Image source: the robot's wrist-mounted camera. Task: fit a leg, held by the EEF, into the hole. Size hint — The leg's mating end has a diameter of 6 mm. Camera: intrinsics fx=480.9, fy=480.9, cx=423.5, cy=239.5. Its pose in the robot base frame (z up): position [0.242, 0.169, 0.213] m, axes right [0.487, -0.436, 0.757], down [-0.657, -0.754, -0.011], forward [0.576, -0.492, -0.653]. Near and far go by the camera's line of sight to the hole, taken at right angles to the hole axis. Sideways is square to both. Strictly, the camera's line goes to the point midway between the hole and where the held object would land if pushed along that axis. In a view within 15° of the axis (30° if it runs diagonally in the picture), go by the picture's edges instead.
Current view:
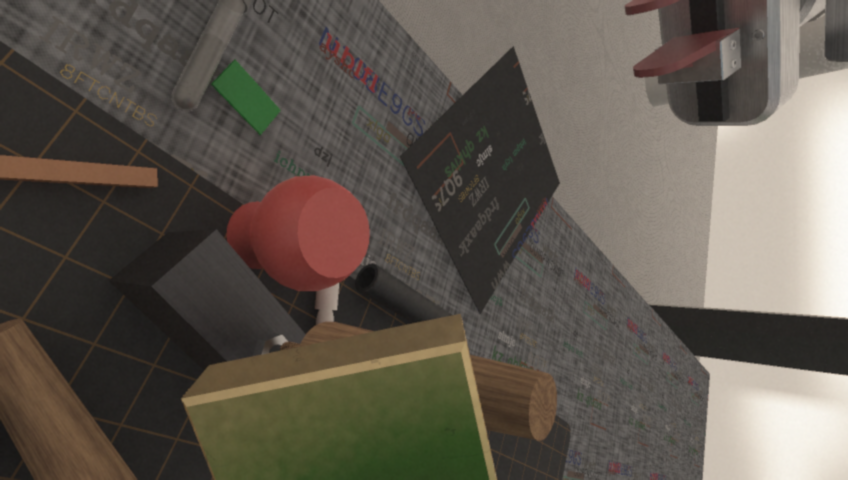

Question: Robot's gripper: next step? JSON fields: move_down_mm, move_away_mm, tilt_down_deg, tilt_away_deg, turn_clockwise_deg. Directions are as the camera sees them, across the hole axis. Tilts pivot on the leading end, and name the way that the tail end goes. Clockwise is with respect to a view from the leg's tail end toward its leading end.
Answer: {"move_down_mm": 2.4, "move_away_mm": -0.1, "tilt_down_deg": 1, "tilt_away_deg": -2, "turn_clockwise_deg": 0}

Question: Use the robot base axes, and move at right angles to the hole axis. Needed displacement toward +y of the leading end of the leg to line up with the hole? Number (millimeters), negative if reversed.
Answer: -1.0

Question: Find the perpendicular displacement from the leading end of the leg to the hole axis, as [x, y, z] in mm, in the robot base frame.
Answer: [-2.2, -1.0, 0.0]

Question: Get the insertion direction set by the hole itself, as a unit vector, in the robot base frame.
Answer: [0.00, 0.00, -1.00]

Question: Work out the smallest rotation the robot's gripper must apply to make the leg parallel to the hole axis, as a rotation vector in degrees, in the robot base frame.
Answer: [-1, -1, 0]

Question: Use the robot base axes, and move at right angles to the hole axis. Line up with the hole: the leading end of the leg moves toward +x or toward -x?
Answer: -x

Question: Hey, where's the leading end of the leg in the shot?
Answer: (286, 349)

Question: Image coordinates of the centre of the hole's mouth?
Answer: (276, 353)

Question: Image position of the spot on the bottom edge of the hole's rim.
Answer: (273, 362)

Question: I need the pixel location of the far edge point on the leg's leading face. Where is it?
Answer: (292, 350)

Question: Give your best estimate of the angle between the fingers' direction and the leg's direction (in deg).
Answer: 53 deg

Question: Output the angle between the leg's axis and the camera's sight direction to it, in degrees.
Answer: 37 deg

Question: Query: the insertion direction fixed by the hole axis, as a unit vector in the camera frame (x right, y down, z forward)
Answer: [-0.76, 0.01, 0.65]

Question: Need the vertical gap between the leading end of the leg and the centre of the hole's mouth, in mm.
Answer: 4.9 mm

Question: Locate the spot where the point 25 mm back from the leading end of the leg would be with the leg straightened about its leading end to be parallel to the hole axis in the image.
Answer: (327, 358)

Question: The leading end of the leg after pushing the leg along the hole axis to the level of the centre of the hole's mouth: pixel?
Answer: (279, 347)
